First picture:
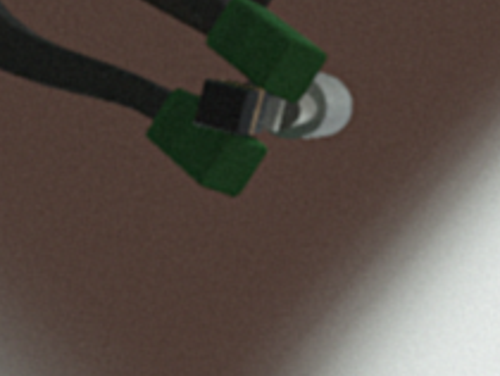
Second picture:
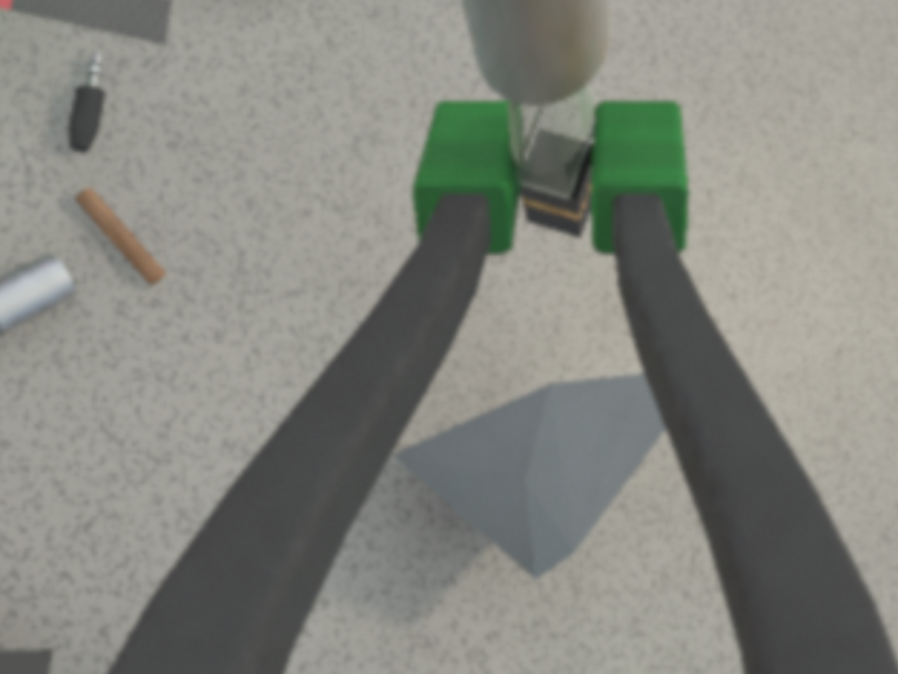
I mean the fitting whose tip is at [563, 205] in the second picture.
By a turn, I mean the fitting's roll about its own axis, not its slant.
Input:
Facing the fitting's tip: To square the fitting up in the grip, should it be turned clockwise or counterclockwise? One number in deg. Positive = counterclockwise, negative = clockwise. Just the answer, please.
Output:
-18

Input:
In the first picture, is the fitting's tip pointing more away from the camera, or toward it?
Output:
toward

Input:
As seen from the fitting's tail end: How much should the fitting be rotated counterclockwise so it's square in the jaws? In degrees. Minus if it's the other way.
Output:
18

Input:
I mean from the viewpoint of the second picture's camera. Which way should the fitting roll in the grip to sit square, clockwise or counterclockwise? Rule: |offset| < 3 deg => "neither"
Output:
counterclockwise
